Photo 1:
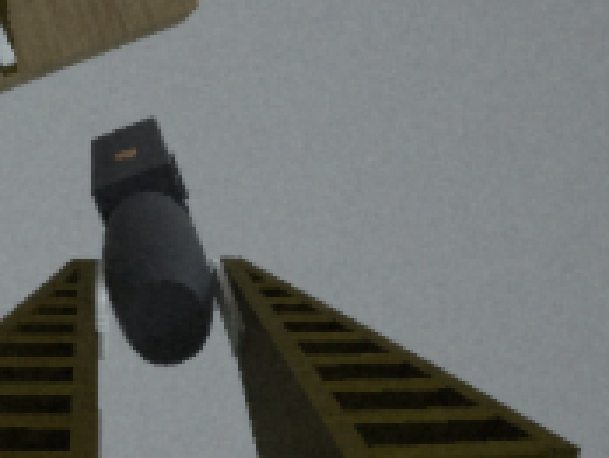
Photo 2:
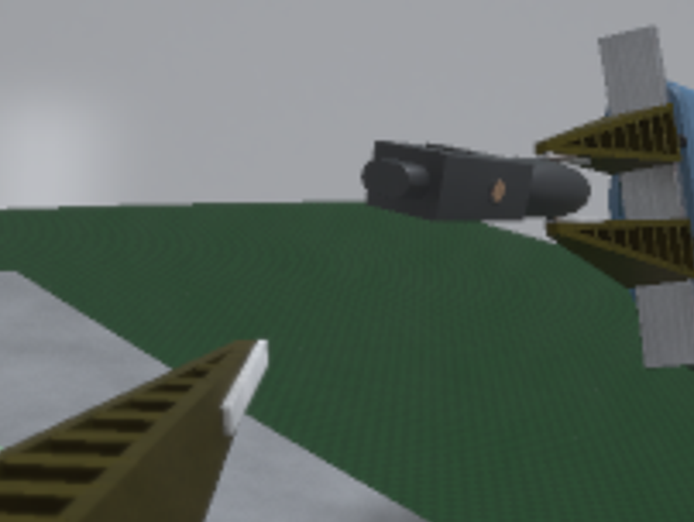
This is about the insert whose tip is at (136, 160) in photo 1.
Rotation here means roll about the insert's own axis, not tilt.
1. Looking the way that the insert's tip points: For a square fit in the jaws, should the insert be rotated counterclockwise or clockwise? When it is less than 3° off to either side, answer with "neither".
Clockwise

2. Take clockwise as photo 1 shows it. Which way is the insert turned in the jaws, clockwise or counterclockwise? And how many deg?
Counterclockwise, 21°
